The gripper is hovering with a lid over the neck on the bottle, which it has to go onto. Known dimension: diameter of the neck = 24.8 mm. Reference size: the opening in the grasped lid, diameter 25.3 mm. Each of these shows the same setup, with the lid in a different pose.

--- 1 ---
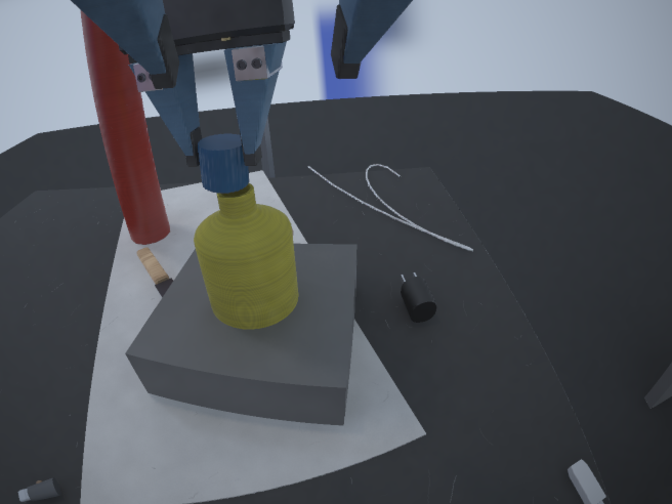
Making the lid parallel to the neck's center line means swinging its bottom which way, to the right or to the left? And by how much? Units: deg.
4° right
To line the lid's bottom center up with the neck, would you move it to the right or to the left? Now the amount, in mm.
5.1 mm right

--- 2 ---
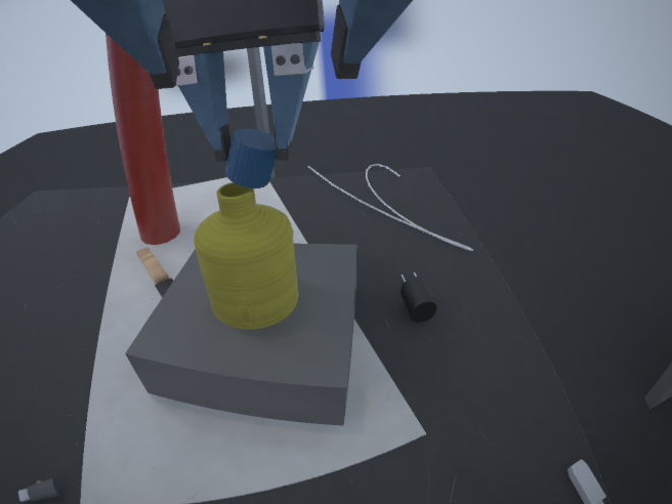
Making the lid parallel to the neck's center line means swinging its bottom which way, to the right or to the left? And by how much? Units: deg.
20° right
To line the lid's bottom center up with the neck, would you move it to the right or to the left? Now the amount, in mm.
9.4 mm left

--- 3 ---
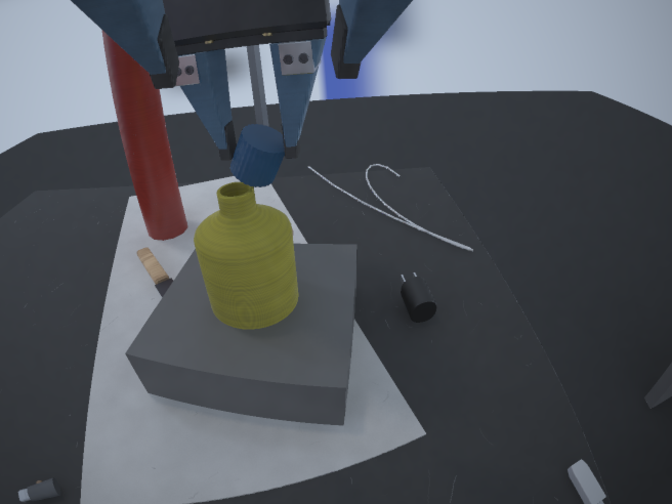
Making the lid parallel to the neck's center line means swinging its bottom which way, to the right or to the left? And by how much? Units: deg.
22° right
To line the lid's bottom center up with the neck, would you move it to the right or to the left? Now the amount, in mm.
13.0 mm left

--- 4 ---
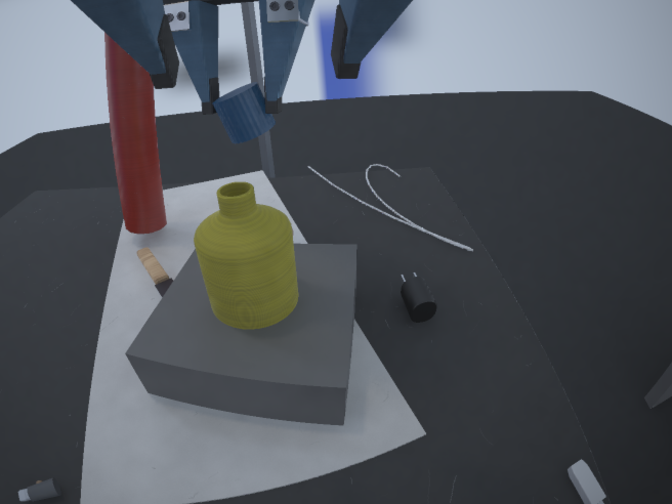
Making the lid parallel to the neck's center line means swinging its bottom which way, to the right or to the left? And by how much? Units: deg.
17° left
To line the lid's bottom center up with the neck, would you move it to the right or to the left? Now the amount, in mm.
17.3 mm left

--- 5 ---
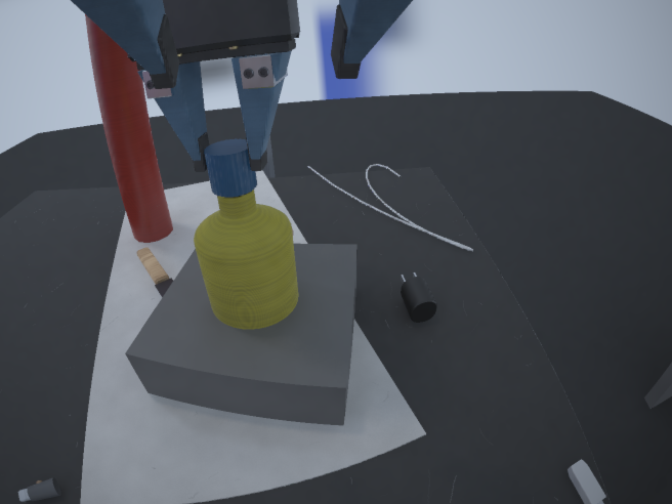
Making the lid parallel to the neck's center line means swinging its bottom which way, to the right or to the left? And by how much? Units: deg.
0°
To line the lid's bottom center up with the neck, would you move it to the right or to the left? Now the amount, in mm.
0.0 mm

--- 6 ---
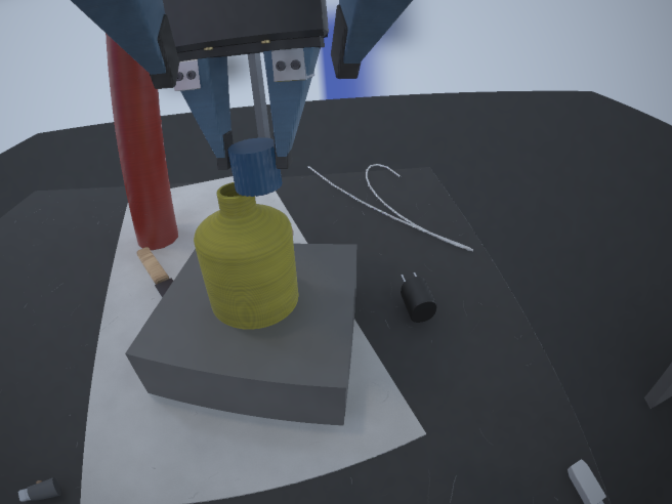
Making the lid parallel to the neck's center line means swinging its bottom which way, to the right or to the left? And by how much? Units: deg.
1° left
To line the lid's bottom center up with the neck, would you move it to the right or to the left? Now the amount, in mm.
15.5 mm left

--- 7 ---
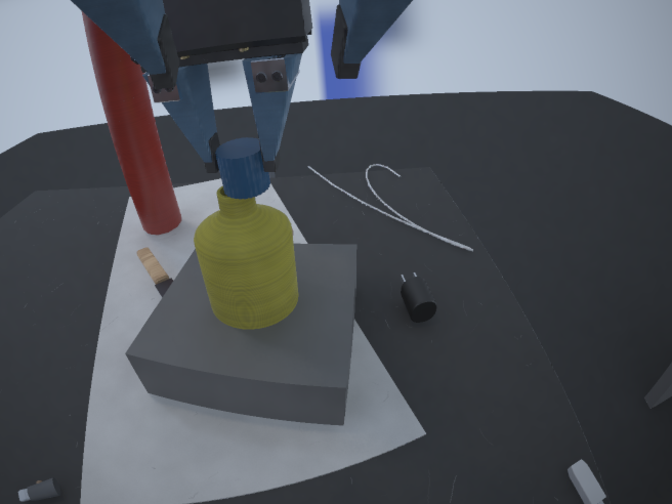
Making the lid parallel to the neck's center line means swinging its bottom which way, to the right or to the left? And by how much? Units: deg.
2° left
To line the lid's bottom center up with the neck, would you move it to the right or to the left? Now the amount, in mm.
8.2 mm left
